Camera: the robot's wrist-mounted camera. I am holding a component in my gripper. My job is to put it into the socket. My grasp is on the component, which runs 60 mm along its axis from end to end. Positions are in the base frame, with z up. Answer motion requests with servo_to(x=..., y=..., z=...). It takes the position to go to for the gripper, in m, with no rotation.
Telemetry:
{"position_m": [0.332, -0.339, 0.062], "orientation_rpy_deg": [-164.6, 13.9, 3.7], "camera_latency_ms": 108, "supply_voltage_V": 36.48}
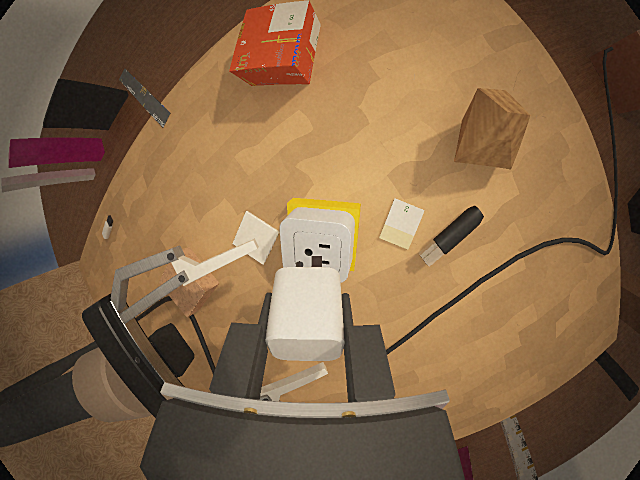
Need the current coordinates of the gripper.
[0.332, -0.339, 0.062]
